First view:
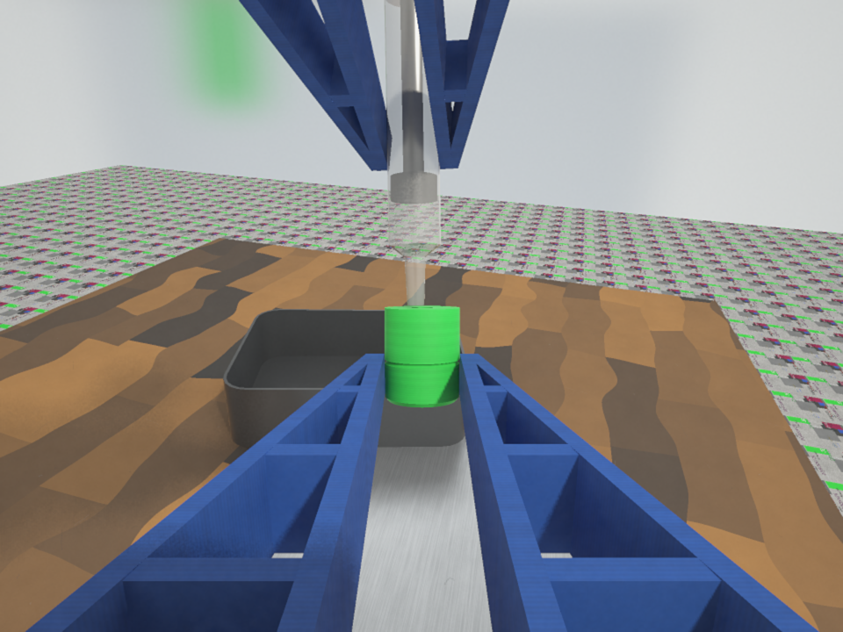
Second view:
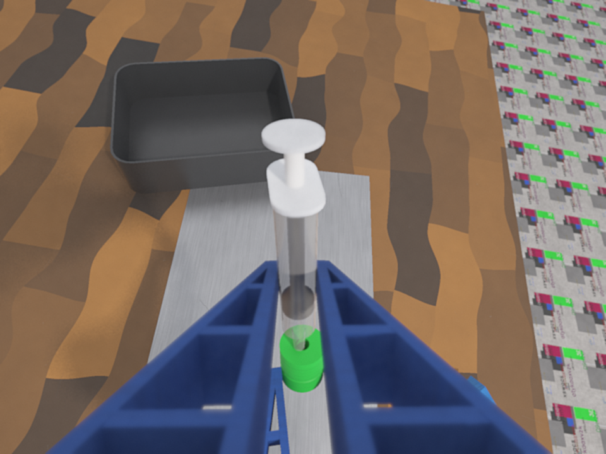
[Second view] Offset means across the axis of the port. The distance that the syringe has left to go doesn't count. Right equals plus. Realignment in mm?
1.4 mm
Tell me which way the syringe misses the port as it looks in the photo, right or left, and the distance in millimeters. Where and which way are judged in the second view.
Left, 1.4 millimeters
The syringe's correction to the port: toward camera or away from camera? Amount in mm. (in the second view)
Away from camera, 1.5 mm.
